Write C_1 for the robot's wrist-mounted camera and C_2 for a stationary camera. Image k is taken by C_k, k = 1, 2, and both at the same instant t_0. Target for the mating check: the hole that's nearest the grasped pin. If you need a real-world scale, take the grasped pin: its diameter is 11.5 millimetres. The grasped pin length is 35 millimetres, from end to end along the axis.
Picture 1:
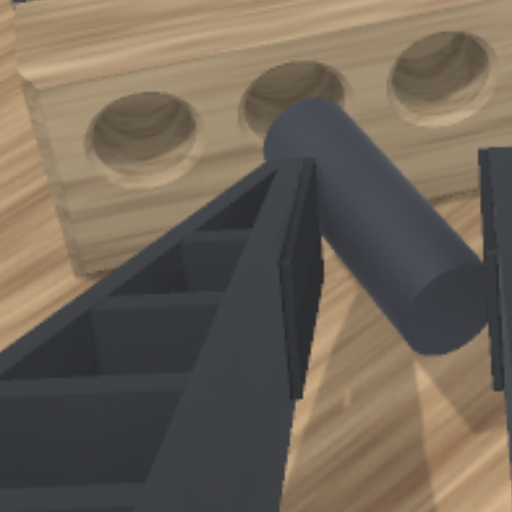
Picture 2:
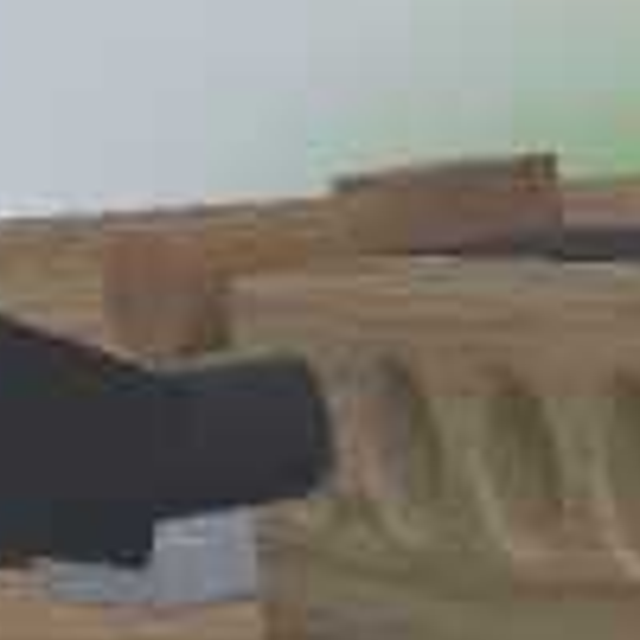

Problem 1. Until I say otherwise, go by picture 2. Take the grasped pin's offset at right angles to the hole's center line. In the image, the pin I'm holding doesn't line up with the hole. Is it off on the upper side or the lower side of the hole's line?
upper
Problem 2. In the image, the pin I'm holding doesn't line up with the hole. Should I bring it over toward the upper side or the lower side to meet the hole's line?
lower
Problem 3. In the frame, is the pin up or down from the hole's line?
It's up from the line in the frame.
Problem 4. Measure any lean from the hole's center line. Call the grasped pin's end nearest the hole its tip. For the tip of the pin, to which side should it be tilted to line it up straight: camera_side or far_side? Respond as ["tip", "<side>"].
["tip", "camera_side"]
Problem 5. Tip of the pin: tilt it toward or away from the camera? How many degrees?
Toward, 16°
